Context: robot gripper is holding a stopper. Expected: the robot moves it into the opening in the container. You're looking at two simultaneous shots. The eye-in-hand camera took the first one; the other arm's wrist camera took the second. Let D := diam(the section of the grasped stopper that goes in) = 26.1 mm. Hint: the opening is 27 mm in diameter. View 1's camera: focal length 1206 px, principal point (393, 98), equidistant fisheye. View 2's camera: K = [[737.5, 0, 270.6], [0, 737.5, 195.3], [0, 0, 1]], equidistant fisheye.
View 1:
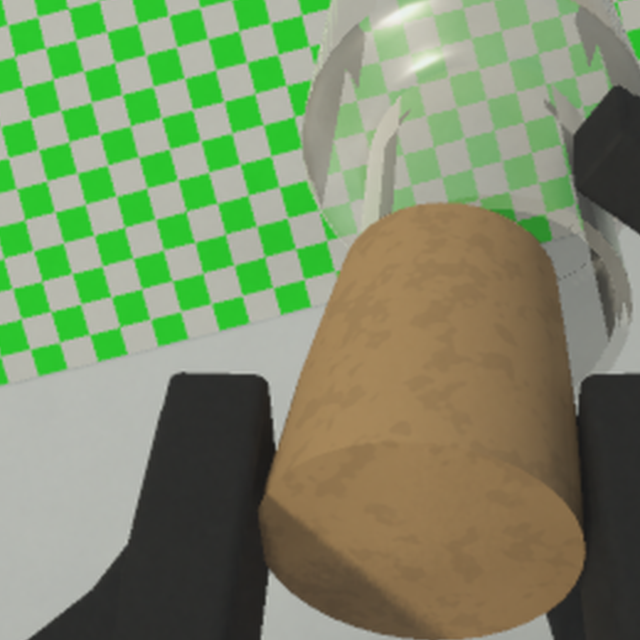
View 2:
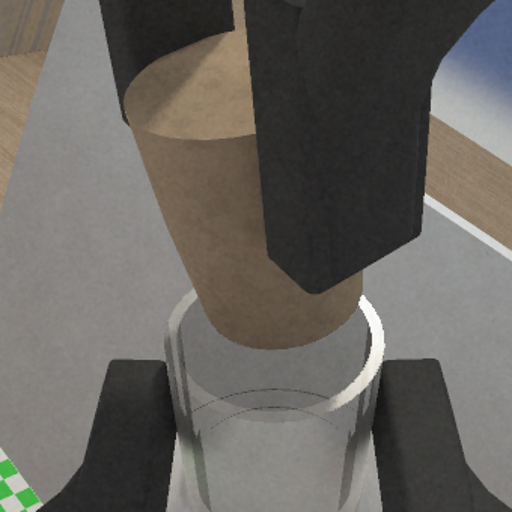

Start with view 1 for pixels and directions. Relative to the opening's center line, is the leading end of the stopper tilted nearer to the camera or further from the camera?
nearer

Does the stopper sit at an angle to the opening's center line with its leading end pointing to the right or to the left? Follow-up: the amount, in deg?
right, 5°

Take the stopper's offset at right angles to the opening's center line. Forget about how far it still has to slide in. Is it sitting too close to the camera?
Yes

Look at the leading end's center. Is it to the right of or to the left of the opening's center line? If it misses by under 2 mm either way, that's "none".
left

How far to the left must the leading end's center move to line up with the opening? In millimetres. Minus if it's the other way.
-4.5
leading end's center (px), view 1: (449, 290)
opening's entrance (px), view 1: (492, 317)
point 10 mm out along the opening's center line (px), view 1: (496, 372)
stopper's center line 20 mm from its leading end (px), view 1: (433, 429)
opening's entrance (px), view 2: (274, 334)
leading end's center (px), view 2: (282, 290)
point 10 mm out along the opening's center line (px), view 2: (274, 281)
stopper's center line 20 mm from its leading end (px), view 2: (259, 175)
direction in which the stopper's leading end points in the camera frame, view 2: [0.16, 0.80, 0.58]
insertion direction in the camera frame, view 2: [0.00, 0.82, 0.58]
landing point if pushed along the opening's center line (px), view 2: (282, 301)
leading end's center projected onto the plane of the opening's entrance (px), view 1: (448, 279)
